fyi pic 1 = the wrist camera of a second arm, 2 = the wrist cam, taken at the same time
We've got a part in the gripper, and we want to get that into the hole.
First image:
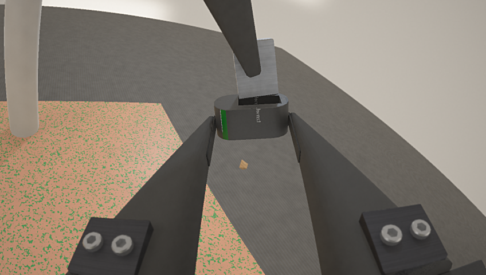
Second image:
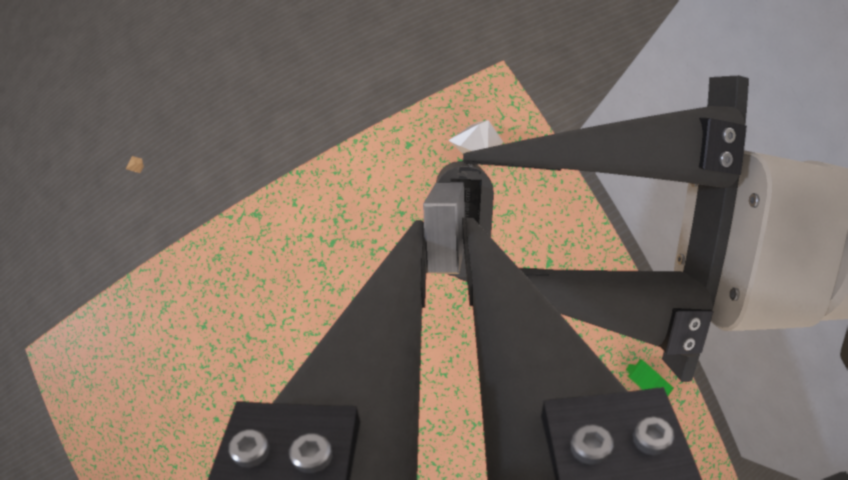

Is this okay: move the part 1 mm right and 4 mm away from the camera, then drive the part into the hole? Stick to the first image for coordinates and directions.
No. That move goes the wrong way. Tilt the part's tail end 4 deg right and 6 deg toward the camera, pivoting on its leading end. Turn it 5 deg clockwise, as seen from its tail end. Shift the part 1 mm right and 4 mm toward the camera. Then guide it straight in.

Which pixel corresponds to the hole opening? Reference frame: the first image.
(259, 100)

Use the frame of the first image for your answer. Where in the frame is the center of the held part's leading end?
(257, 94)

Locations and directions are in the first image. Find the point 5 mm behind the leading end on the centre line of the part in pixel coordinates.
(256, 84)

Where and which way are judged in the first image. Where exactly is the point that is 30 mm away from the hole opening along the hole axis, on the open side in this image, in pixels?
(257, 37)

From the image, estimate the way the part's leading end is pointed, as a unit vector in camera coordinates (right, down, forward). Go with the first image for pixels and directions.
[0.12, 0.90, 0.42]

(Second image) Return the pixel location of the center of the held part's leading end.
(450, 212)

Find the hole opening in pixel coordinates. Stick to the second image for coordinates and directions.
(464, 210)

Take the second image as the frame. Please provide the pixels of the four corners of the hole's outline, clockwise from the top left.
(450, 178), (482, 179), (478, 242), (447, 241)

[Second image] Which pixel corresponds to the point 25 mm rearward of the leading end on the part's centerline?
(441, 238)

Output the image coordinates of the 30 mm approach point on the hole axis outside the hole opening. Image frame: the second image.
(470, 235)

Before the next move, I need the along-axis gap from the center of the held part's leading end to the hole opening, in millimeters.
1 mm

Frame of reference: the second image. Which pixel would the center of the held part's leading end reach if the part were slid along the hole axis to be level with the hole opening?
(450, 211)

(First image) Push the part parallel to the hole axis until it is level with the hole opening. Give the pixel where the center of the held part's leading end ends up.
(258, 96)
